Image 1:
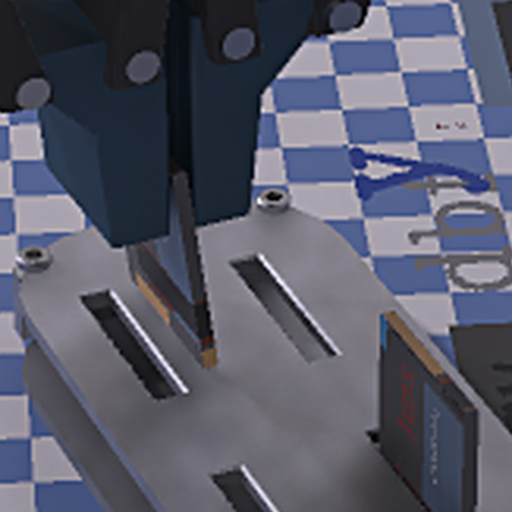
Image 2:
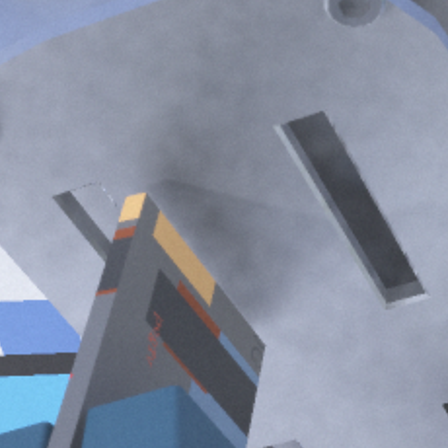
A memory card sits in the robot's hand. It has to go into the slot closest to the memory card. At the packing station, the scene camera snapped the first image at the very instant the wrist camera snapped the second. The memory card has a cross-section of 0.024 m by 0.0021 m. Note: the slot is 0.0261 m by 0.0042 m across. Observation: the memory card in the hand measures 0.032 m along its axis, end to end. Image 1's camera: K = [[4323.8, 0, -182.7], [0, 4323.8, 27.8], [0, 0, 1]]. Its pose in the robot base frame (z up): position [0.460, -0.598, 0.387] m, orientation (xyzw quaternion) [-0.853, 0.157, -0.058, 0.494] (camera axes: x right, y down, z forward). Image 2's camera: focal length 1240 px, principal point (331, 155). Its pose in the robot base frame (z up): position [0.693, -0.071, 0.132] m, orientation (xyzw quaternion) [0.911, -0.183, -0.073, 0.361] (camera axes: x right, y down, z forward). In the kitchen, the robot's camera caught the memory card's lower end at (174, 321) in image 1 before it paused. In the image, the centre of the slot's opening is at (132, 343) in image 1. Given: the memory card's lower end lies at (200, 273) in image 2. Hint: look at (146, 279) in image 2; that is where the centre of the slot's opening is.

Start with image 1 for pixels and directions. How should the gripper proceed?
Tilt the memory card's rear end 7° right and 3° away from the camera, pivoting on its leading end. Shift the memory card 5.7 mm left and 2.6 mm toward the camera. Then slide it straight in.
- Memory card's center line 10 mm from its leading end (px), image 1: (164, 263)
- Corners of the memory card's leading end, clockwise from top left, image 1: (131, 279), (144, 274), (218, 365), (204, 370)
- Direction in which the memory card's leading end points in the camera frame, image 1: [0.18, 0.82, 0.54]
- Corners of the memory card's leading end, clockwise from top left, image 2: (126, 195), (146, 190), (265, 343), (247, 346)
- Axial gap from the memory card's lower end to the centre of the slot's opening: 1.7 mm
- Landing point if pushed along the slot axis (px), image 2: (201, 260)
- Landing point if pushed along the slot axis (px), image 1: (174, 332)
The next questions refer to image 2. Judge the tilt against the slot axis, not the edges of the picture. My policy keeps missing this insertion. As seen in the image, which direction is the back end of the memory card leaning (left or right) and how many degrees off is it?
Left, 6 degrees
